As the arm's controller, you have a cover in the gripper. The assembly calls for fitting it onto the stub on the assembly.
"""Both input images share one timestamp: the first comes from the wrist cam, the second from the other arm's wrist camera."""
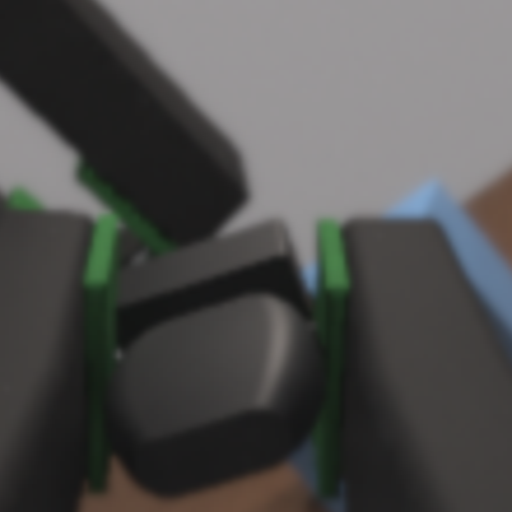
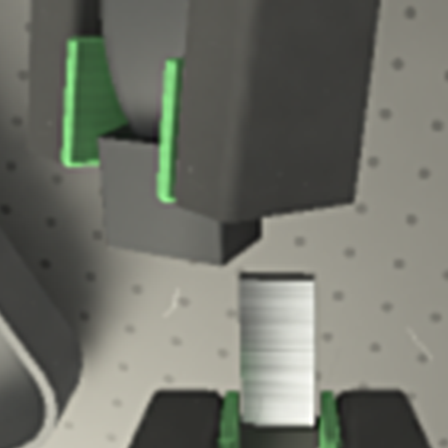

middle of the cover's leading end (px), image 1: [216, 291]
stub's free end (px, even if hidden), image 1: [104, 329]
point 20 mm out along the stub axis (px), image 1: [76, 392]
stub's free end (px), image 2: [276, 276]
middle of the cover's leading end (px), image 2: [184, 243]
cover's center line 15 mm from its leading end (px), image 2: [176, 126]
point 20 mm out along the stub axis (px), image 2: [274, 118]
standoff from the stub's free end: 2.5 mm
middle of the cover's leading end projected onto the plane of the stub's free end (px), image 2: [185, 261]
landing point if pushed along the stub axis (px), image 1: [217, 284]
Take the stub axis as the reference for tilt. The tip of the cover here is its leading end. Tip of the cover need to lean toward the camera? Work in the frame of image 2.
No
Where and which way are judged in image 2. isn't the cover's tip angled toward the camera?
yes
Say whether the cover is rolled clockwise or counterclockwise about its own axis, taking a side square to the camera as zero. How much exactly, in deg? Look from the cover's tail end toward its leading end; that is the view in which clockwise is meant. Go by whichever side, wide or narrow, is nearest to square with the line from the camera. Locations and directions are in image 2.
32° clockwise
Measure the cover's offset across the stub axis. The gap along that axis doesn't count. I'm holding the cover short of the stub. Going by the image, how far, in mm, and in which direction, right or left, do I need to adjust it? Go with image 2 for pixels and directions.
11.0 mm, right
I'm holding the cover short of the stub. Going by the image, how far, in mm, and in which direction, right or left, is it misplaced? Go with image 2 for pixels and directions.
11.0 mm, left
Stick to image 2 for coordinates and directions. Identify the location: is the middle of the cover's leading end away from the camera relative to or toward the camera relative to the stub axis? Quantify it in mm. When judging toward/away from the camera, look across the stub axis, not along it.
5.0 mm away
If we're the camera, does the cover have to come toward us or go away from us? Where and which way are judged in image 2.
toward us
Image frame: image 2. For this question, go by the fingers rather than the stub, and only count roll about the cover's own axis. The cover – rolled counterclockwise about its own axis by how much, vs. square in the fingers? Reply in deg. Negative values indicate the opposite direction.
21
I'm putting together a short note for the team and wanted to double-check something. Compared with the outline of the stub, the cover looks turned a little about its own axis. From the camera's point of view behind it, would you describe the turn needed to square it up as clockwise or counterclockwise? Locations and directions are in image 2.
Counterclockwise
